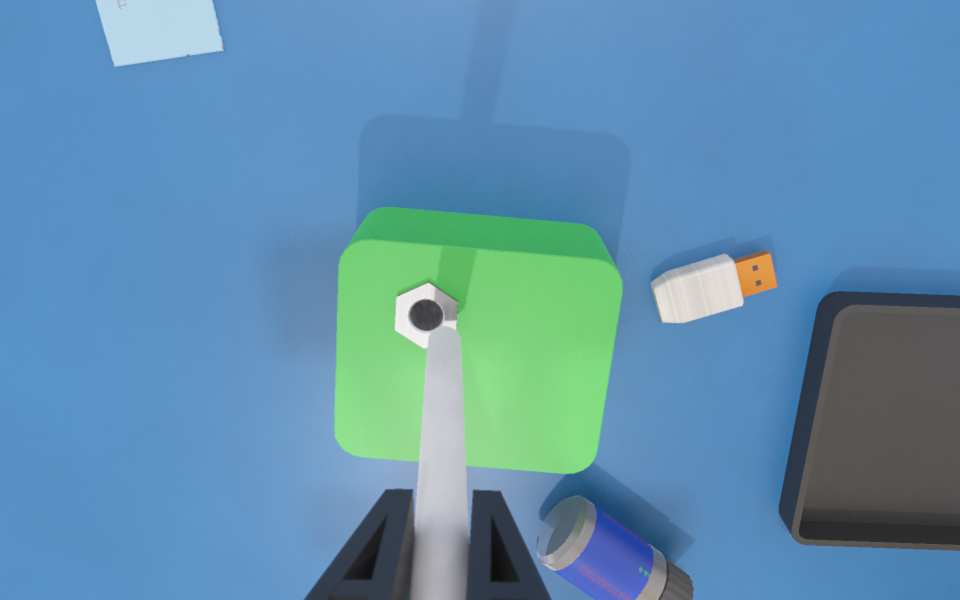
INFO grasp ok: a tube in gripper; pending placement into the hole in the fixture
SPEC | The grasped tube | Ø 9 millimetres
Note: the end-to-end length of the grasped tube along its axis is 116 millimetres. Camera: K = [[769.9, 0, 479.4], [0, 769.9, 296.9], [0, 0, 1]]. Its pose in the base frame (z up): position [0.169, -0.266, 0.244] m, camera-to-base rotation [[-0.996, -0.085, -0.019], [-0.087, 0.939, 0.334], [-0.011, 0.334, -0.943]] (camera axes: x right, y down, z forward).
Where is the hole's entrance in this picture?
[426, 316]

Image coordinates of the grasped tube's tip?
[444, 341]

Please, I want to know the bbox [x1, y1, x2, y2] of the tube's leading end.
[427, 325, 460, 356]

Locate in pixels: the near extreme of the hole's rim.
[428, 300]

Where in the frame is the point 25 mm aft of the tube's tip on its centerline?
[443, 380]

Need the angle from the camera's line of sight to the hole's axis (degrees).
21

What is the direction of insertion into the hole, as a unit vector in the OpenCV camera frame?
[0.01, -0.33, 0.94]

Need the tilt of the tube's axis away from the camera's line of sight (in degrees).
22

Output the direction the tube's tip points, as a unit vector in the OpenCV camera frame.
[-0.04, -0.32, 0.95]

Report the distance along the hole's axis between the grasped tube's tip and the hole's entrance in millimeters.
9.5 mm

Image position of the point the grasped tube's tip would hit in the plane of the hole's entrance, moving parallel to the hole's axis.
[446, 328]

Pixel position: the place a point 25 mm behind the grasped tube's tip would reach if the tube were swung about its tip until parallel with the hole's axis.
[438, 381]

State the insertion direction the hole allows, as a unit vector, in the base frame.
[0.00, 0.00, -1.00]

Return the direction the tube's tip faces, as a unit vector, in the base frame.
[0.05, 0.02, -1.00]

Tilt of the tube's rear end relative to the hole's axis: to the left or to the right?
right

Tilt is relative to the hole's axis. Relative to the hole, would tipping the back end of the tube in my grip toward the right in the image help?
No

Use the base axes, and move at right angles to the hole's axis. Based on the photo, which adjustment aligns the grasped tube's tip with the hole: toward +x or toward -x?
+x

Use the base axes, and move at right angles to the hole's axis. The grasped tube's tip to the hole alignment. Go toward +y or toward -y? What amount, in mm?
3.2 mm -y

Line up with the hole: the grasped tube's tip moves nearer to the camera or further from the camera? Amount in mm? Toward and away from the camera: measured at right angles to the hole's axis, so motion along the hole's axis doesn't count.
2.6 mm nearer

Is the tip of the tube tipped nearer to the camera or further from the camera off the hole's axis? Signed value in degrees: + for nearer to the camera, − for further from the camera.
-1
